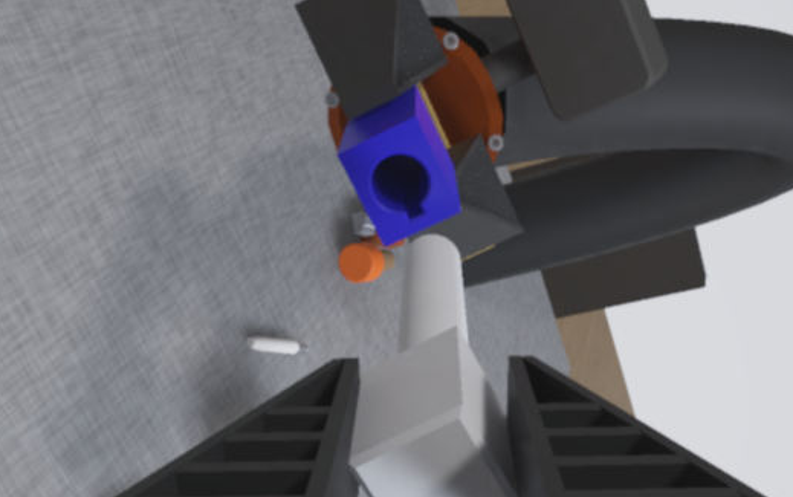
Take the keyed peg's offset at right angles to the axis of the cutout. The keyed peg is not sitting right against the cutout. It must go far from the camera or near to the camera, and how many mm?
Near to the camera, by 12.4 mm.

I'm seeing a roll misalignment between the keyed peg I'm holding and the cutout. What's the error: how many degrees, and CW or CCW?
2.5° CCW

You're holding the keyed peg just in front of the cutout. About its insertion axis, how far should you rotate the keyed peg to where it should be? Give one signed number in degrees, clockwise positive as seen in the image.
+2.5°

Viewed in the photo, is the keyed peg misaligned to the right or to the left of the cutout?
Right

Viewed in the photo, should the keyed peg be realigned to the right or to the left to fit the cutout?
Left

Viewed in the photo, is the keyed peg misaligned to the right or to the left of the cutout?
Right
